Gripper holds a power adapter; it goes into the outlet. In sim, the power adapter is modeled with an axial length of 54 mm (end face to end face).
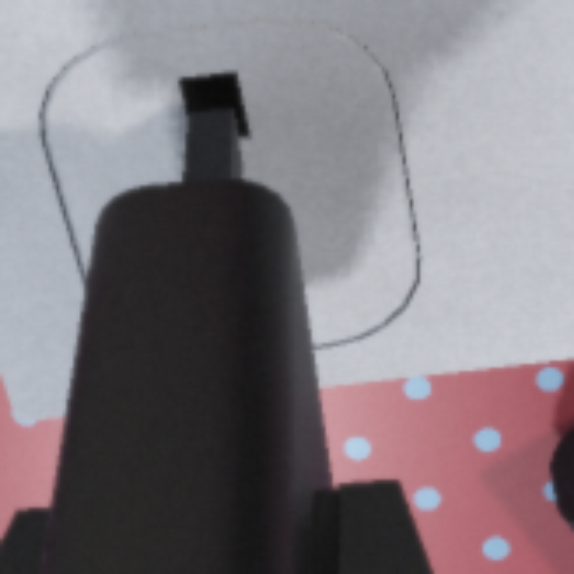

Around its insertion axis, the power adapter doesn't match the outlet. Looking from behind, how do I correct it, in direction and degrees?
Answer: Counter-clockwise by 2°
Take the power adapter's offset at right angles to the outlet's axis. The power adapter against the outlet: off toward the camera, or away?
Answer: away
